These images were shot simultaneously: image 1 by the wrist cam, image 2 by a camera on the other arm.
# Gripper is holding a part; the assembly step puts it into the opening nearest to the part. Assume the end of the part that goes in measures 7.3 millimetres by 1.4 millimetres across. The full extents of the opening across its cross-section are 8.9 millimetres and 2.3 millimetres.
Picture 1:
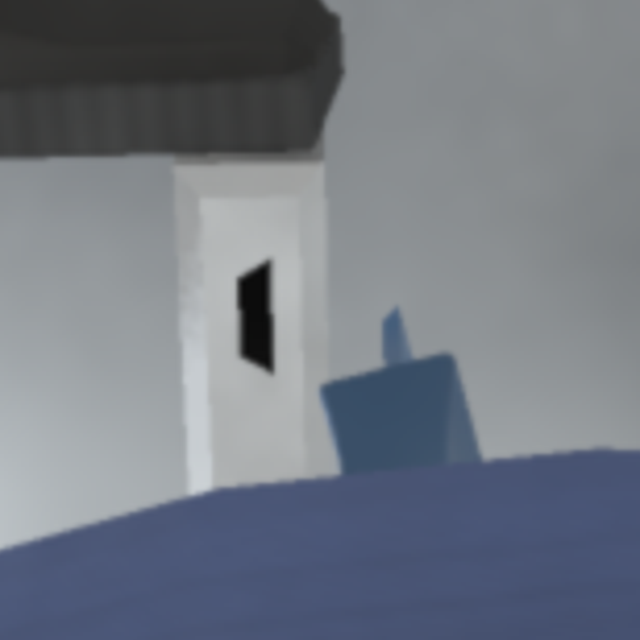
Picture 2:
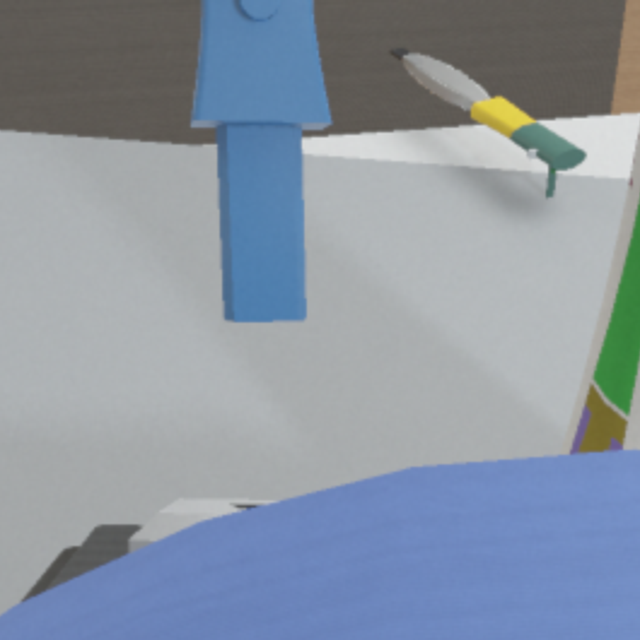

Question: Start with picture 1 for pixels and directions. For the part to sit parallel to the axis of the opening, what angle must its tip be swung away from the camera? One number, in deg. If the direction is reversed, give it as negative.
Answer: 0

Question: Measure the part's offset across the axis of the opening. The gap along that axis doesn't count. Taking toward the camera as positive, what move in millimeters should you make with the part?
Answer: -3 mm

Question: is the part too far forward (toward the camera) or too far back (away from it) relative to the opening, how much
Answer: too far forward, 3 mm

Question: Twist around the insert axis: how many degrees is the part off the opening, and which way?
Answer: 15°, counterclockwise

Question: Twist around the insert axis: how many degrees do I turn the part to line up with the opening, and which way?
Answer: 15°, clockwise
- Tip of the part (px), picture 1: (401, 353)
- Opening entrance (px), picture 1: (255, 317)
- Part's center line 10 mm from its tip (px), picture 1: (404, 408)
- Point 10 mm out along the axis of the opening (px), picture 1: (254, 367)
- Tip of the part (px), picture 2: (265, 321)
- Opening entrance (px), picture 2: (280, 507)
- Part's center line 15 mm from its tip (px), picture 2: (260, 142)
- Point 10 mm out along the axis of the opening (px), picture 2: (277, 386)
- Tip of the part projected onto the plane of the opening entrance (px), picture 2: (269, 487)
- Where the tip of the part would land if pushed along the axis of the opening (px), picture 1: (394, 279)

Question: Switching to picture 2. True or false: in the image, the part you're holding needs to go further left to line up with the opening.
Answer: False

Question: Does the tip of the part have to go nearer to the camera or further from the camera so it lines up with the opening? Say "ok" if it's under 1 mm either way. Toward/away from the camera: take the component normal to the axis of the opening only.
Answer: Nearer
